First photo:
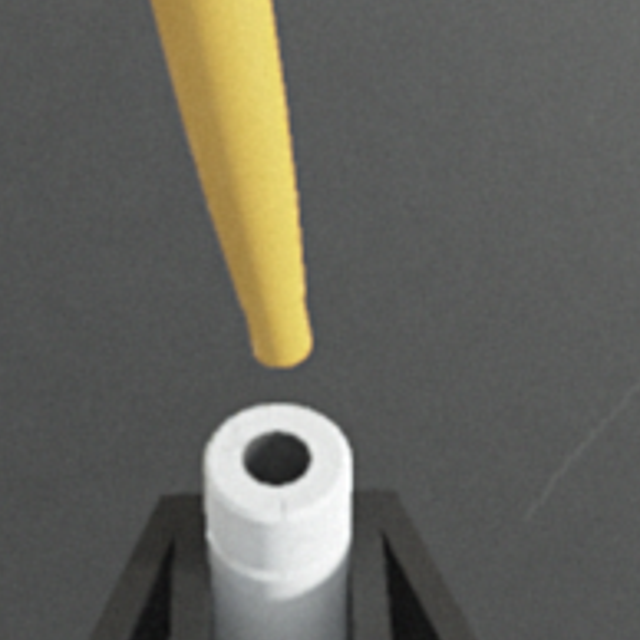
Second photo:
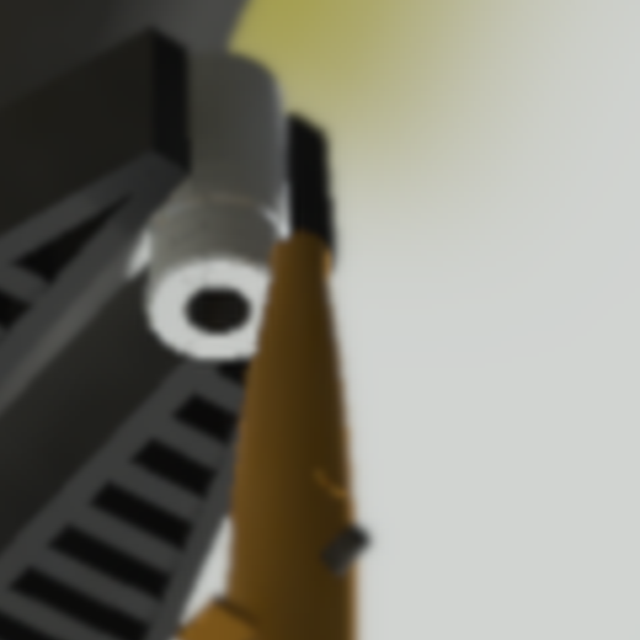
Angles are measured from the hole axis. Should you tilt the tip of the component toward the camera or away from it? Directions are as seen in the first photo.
away
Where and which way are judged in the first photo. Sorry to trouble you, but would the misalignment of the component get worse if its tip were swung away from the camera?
No
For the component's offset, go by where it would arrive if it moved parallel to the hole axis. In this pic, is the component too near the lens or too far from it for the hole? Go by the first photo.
Too far
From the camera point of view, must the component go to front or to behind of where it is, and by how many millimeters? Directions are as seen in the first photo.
To front, 8 mm
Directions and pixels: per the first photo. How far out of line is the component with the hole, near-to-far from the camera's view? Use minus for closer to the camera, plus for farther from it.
+8 mm
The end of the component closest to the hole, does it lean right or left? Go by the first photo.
It leans right.
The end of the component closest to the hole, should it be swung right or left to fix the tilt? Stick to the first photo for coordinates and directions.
It should be swung left.
